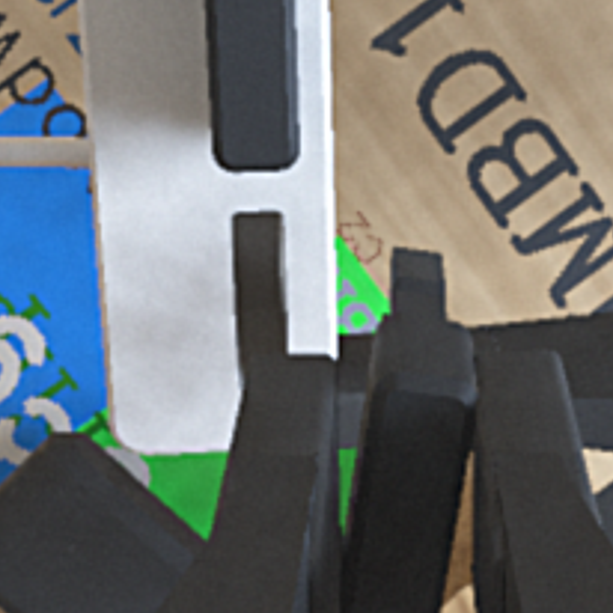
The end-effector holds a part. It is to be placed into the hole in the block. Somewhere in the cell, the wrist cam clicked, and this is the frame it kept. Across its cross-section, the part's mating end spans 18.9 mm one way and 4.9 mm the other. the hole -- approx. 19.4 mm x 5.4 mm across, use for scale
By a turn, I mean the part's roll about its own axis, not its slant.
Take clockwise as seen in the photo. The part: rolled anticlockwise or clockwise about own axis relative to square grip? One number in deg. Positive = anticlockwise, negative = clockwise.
-9

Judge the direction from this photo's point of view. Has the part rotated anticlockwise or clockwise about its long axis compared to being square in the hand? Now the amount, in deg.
9° clockwise

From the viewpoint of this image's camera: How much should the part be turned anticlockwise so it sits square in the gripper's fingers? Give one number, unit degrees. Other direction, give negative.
9
